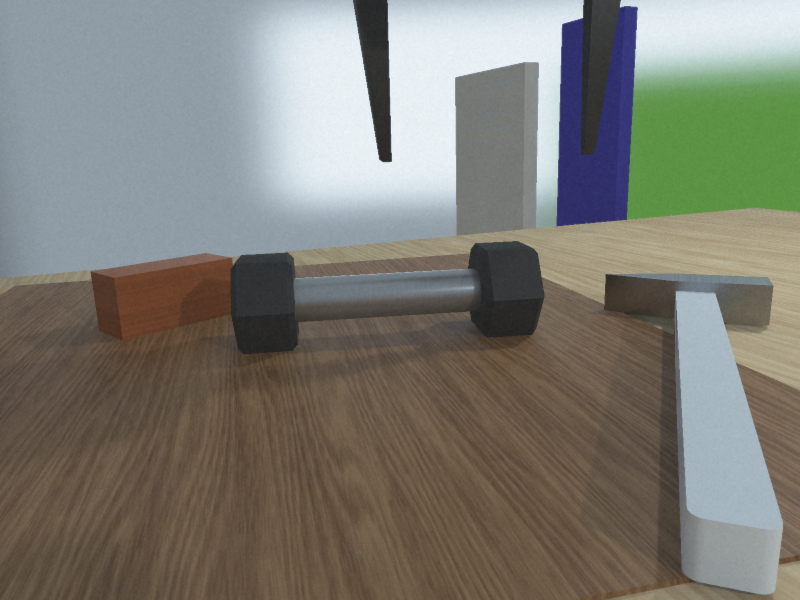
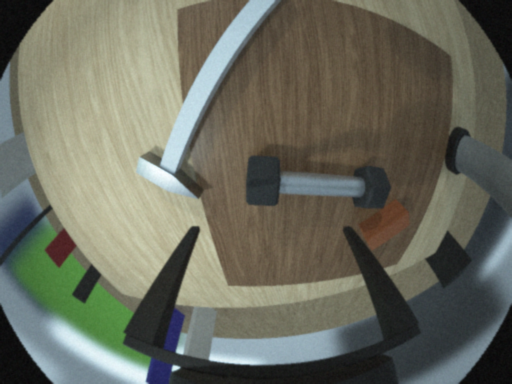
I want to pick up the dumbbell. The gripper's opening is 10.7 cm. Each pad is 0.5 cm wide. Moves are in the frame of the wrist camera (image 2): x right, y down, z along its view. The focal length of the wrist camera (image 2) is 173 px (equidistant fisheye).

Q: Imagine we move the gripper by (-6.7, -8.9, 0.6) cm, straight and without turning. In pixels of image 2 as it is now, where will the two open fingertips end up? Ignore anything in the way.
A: (138, 123) and (254, 111)

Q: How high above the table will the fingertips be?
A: 4.9 cm

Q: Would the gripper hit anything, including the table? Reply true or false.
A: false

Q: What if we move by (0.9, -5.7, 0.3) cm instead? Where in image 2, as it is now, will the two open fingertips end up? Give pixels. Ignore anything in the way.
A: (212, 150) and (350, 154)

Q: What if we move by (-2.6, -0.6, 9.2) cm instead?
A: (202, 208) and (288, 209)

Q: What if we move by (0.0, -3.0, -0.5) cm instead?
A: (196, 186) and (347, 188)

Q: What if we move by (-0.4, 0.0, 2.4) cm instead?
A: (203, 222) and (326, 223)

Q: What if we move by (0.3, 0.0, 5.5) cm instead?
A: (219, 217) and (321, 218)

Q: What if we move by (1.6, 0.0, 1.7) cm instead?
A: (224, 224) and (349, 223)

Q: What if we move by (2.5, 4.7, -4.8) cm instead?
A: (226, 327) and (395, 305)

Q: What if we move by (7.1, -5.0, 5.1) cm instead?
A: (285, 168) and (373, 172)
